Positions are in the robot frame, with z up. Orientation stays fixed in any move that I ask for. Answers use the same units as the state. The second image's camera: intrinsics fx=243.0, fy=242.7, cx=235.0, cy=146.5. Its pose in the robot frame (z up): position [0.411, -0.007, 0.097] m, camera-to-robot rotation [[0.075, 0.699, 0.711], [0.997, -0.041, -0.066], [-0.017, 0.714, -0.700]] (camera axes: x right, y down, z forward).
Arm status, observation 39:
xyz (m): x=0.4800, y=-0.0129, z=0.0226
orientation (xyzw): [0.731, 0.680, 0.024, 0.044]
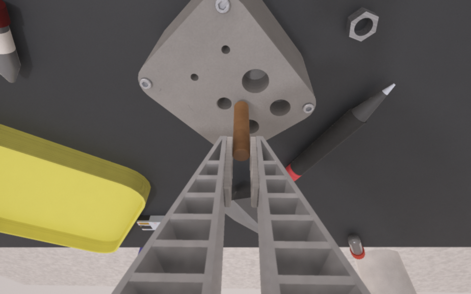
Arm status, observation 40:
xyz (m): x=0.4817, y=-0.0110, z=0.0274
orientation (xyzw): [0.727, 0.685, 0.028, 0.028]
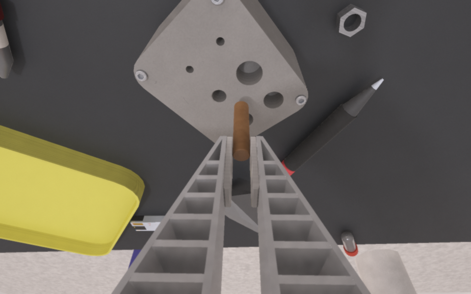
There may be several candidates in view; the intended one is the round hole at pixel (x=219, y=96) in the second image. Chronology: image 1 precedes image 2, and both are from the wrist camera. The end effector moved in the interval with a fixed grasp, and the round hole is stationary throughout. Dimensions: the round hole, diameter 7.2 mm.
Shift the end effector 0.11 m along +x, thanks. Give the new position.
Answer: x=0.5917, y=-0.0110, z=0.0274

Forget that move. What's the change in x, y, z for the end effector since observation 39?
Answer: x=0.0017, y=0.0019, z=0.0048

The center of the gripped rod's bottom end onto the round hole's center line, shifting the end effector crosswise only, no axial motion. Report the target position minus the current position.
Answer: x=-0.0017, y=-0.0110, z=0.0000
